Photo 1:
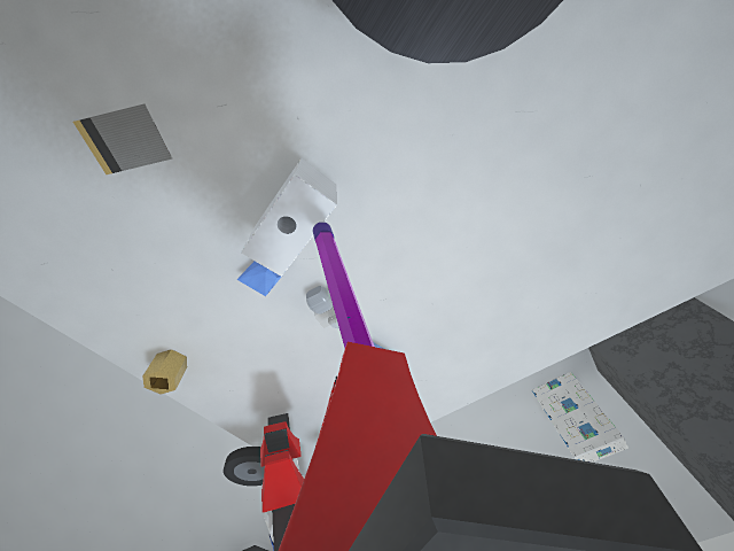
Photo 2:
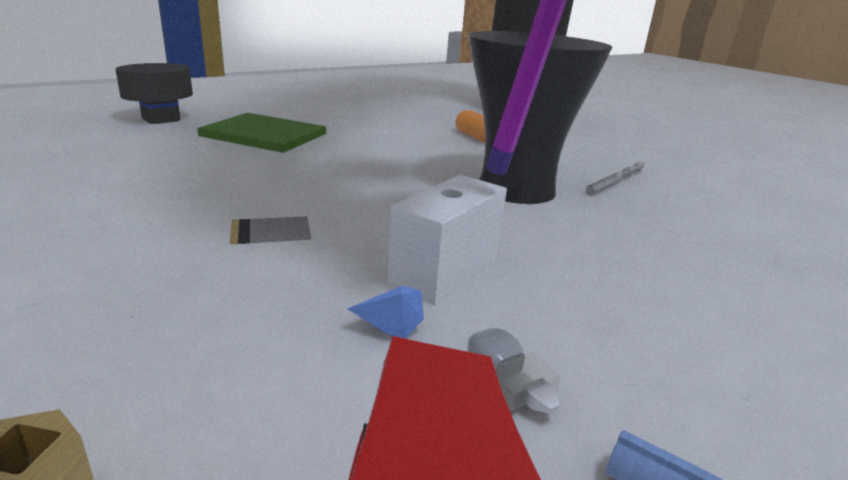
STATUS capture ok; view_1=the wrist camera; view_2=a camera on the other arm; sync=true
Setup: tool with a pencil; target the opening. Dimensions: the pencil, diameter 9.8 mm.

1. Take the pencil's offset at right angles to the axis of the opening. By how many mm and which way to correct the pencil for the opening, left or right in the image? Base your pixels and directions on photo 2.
19.0 mm left

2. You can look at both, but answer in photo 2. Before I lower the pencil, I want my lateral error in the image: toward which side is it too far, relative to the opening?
The right.

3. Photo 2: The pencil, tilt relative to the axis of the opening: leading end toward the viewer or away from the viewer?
away

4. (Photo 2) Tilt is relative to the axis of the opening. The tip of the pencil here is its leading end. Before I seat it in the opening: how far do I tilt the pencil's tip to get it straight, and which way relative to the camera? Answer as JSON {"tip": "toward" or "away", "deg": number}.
{"tip": "toward", "deg": 2.4}

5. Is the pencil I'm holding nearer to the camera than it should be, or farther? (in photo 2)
It's farther than it should be.

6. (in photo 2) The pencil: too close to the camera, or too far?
Too far

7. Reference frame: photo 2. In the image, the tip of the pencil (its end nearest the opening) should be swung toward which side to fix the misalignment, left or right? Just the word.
right
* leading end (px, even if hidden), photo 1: [321, 229]
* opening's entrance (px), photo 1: [286, 225]
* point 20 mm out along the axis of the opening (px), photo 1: [281, 240]
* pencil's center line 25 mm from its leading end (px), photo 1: [329, 254]
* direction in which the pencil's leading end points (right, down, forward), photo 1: [-0.26, -0.56, 0.79]
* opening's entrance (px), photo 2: [451, 193]
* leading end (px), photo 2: [495, 170]
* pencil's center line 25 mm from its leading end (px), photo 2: [513, 119]
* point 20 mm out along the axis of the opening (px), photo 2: [455, 152]
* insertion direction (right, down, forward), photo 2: [-0.06, 0.89, 0.45]
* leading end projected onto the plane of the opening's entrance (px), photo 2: [492, 194]
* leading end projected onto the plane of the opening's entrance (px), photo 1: [322, 221]

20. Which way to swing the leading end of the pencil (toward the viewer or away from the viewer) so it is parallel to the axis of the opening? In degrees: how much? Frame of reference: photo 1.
1.3° away

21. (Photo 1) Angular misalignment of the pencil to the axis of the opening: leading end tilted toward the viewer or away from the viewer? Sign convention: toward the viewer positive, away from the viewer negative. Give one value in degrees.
1.3
